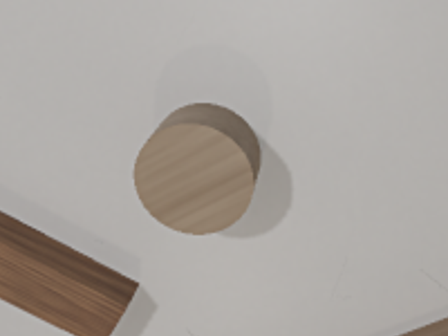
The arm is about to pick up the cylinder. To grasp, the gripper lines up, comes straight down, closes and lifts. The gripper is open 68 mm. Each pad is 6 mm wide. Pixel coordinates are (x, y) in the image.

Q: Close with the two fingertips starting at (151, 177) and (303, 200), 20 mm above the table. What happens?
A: A finger hits the cylinder on the way in.
